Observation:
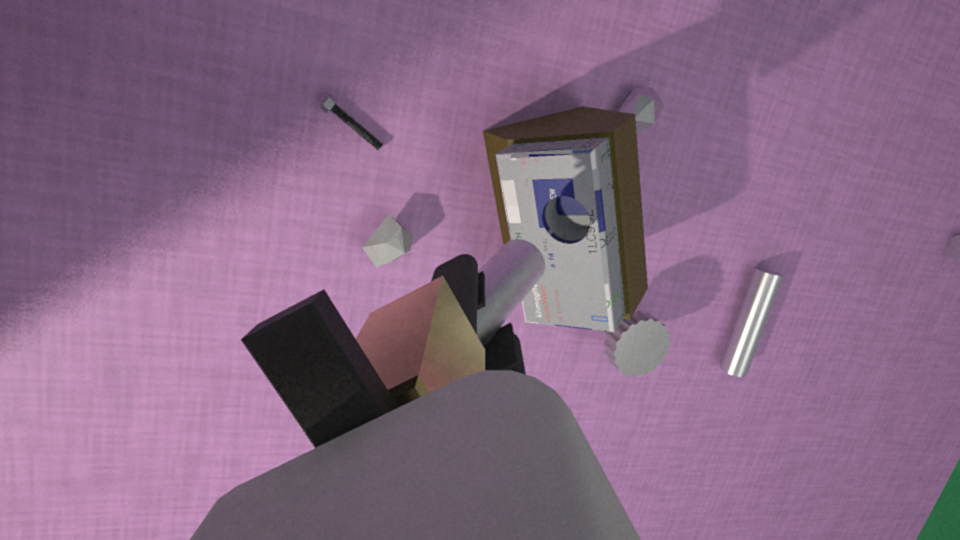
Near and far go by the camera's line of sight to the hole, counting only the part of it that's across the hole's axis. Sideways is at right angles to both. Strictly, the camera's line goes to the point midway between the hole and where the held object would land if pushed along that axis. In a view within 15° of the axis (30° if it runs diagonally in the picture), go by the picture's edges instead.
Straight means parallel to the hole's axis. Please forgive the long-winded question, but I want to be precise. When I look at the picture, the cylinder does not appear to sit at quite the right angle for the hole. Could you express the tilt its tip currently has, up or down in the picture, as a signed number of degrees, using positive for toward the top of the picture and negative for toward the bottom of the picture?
+2°
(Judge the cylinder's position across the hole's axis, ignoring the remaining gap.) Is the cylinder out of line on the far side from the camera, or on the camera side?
On the far side from the camera, 0.8 mm.
